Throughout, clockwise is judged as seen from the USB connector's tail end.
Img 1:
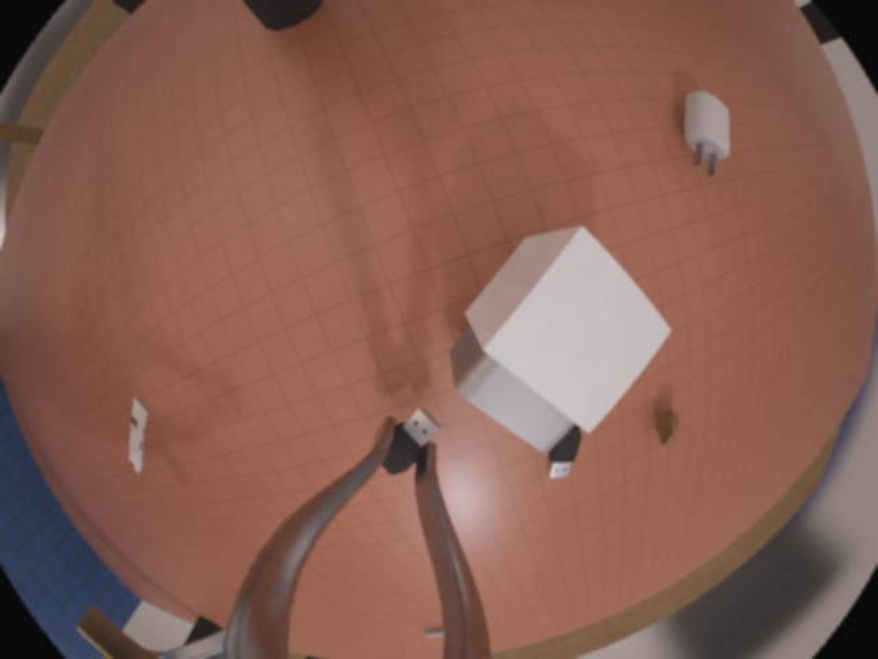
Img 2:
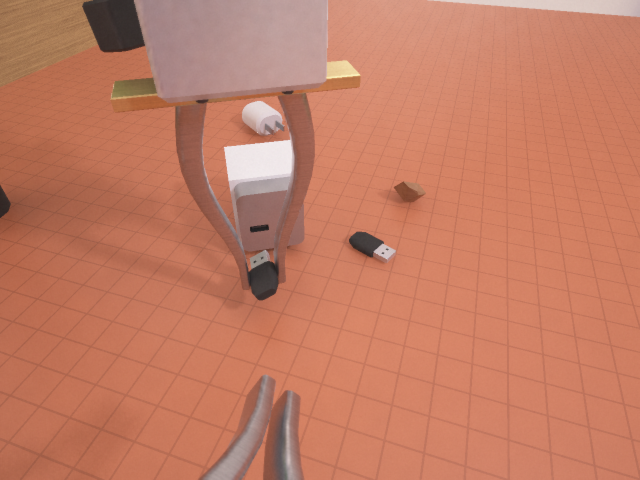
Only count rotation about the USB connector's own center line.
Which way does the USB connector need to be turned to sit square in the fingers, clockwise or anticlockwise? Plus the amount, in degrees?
26.4° clockwise

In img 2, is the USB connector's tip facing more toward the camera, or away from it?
Away

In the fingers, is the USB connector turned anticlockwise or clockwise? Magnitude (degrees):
26.4° anticlockwise
